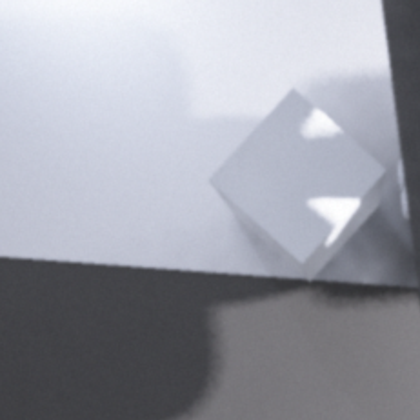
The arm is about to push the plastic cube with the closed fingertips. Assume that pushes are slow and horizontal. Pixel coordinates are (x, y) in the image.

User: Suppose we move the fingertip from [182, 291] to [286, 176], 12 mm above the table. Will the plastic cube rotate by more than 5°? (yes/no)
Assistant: yes
